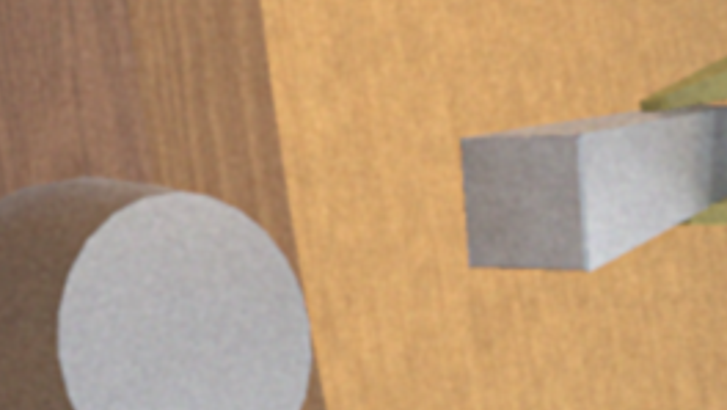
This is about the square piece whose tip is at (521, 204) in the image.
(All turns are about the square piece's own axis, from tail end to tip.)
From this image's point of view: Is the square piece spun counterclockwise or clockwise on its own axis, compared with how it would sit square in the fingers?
Clockwise
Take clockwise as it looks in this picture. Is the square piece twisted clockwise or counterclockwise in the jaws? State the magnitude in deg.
Clockwise, 9°
